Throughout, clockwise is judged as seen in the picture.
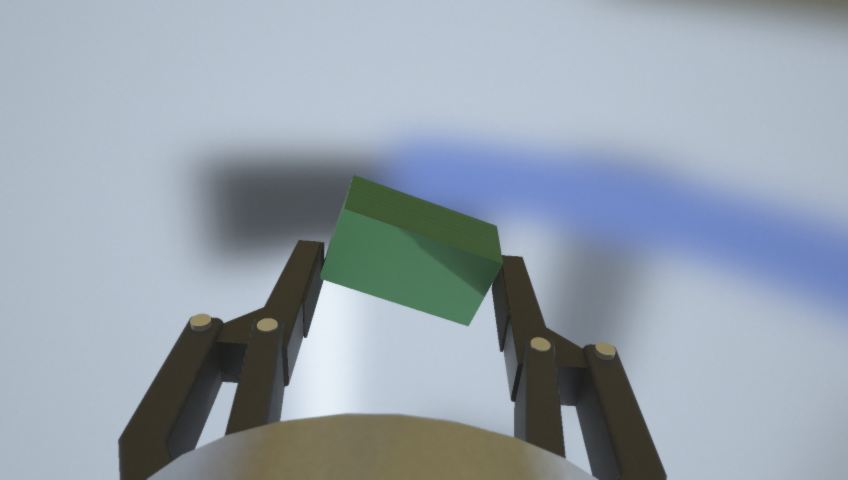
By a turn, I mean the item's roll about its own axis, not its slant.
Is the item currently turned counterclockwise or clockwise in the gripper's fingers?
clockwise
